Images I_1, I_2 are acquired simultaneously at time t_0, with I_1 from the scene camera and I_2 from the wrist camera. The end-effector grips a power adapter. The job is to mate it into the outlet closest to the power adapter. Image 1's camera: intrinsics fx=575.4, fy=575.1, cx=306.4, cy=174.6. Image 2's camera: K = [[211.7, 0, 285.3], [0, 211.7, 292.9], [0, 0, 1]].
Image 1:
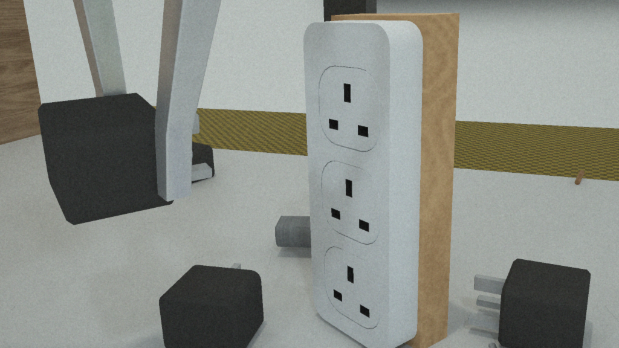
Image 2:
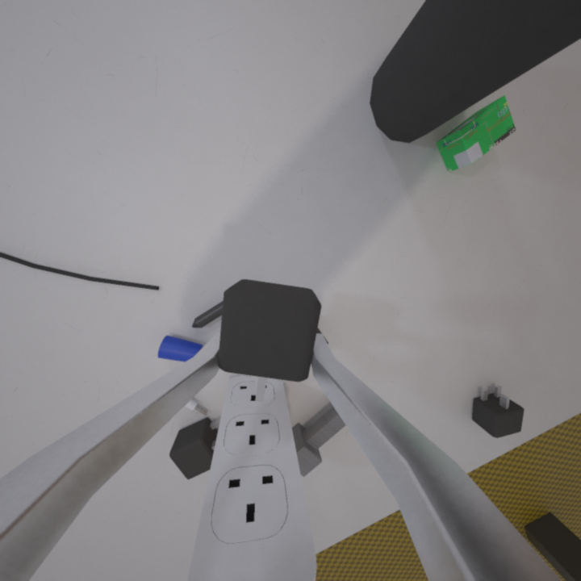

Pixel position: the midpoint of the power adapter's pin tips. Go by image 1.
(198, 139)
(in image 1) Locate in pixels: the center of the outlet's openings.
(347, 108)
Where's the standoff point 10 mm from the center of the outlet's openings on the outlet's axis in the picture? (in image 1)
(331, 111)
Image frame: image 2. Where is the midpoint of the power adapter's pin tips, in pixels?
(261, 387)
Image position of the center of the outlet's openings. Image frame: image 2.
(250, 497)
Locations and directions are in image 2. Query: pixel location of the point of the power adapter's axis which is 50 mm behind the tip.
(273, 302)
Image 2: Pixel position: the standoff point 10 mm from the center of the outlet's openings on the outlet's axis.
(250, 485)
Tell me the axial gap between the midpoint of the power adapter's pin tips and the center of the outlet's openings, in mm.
77 mm
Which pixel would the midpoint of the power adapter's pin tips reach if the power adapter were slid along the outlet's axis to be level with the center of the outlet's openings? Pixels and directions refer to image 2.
(259, 491)
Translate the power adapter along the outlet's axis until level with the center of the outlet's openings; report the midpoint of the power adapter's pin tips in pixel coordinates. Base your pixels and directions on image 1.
(340, 112)
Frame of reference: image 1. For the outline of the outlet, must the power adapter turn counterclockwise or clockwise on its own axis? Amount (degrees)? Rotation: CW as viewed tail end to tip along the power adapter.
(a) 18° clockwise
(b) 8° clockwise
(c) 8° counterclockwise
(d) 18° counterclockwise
c
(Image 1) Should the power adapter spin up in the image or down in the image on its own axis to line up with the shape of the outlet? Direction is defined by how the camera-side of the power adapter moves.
Up
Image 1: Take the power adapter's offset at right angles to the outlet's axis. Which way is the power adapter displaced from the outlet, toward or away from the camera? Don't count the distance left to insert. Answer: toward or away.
away
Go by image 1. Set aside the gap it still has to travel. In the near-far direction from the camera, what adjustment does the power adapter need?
Move it nearer the camera.
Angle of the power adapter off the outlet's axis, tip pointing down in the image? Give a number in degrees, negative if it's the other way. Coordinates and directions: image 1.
1
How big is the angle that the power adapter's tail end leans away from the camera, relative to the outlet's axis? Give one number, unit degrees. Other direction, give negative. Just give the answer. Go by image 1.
6
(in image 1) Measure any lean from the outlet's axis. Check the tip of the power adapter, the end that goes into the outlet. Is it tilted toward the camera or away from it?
Toward the camera
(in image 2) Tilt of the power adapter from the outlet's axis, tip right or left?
Left
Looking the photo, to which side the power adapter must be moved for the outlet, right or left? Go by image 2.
Left
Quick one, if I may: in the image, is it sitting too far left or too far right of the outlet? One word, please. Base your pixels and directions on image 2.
right
